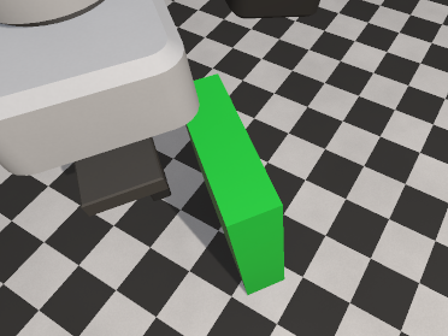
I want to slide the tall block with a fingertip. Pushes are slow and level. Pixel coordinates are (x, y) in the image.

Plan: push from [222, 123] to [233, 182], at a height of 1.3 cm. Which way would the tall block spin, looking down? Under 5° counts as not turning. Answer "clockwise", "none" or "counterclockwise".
none
